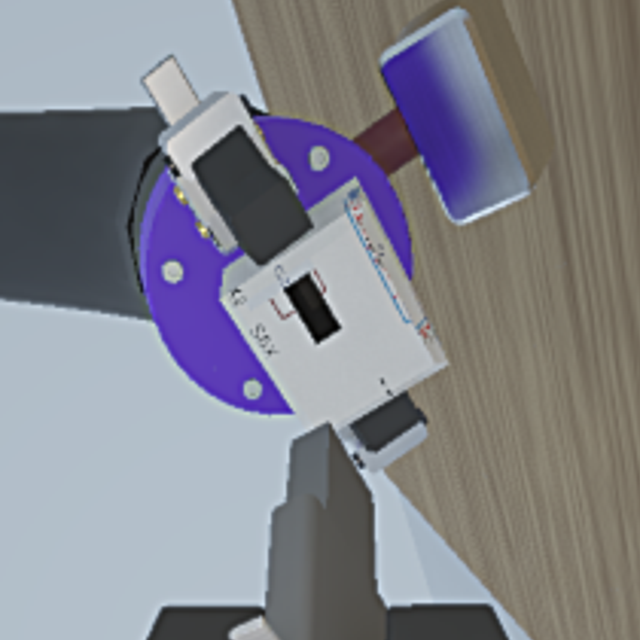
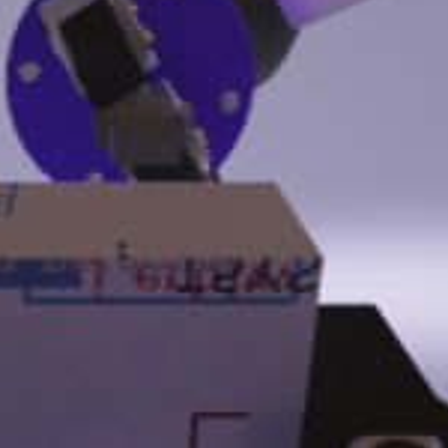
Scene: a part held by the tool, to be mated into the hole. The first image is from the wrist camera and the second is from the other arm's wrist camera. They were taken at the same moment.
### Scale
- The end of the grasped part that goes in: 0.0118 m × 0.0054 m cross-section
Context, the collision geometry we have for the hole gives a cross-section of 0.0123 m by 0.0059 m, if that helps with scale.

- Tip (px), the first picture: x=333, y=466
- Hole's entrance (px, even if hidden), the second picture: x=155, y=338
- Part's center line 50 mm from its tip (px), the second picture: x=131, y=113

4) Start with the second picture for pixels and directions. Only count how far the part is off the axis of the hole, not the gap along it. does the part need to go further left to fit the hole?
yes

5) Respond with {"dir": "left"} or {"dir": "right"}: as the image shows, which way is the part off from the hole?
{"dir": "right"}
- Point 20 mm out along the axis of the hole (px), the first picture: x=317, y=346

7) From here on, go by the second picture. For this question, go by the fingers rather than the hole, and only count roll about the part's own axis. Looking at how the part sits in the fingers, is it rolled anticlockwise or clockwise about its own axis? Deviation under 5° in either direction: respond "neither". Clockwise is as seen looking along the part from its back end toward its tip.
Anticlockwise
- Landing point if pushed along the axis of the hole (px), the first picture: x=311, y=289

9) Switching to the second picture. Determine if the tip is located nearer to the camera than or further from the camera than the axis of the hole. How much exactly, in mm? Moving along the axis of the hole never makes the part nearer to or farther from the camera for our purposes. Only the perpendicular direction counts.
Nearer, 1.0 mm
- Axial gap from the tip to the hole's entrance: 72.6 mm

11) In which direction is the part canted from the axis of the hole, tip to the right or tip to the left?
Right

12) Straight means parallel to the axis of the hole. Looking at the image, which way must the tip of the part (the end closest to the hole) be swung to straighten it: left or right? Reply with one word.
left
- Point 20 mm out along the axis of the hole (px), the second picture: x=145, y=268

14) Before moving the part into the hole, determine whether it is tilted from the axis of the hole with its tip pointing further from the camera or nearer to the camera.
Nearer
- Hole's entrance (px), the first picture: x=312, y=309
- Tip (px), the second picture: x=147, y=149
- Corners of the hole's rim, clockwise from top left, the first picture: x=282, y=289, x=309, y=271, x=342, y=328, x=316, y=345
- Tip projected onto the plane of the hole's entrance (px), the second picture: x=186, y=323

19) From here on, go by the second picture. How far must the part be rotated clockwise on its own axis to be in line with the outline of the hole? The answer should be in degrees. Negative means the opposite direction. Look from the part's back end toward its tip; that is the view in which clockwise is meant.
-2

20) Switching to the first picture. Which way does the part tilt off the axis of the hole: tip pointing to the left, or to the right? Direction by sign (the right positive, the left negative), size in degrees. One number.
4

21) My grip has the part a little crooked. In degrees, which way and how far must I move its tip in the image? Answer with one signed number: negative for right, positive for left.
4°

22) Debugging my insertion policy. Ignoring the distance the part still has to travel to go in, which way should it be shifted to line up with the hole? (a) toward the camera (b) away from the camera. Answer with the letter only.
b
